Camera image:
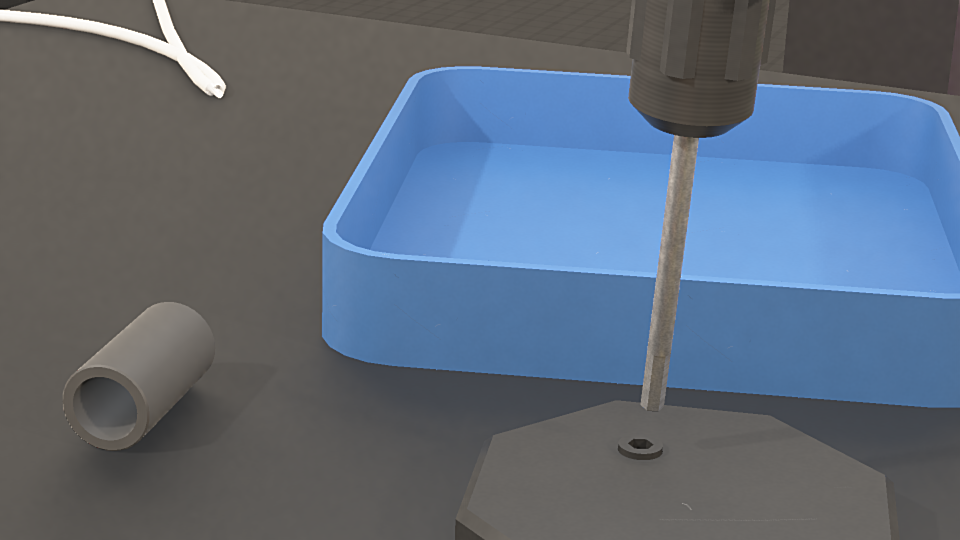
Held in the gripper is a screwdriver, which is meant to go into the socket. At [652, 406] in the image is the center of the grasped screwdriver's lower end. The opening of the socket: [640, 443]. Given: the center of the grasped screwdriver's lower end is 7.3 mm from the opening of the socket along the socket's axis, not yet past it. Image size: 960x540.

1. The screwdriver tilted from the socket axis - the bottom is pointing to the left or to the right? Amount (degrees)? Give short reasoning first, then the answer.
Bottom at [652, 406]
50 mm back along its center line: [690, 108]
If it were straight, that would be at [674, 98]
The difference has a component of 15.8 px to the right
At about 6.87 px/mm, that's 15.8 / 6.87 = 2.3 mm
Its rear end leans asin(2.3 / 50) = 3° that way, so its bottom points to the left
=> left, 3 degrees
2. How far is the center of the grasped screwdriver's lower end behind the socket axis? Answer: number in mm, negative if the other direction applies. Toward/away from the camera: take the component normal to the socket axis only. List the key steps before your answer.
Bottom at [652, 406], socket at [640, 443]
Gap along the axis ≈ 7.3 mm
Pushed straight in, it lands at [648, 448]
Its miss has a component of 4.3 px toward the viewer
Scale that way ≈ 2.74 px/mm
Offset = 4.3 / 2.74 = 1.6 mm
=> -1.6
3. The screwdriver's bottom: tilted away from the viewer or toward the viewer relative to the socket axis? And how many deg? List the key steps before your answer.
If it were straight, the screwdriver would be seen about 65° from end-on
It's seen about 61° from end-on
Its rear end leans 65 - 61 = 4° toward the viewer, so its bottom points away from the viewer
=> away, 4 degrees
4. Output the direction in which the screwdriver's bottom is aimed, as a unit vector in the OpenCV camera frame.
[-0.07, 0.90, 0.43]
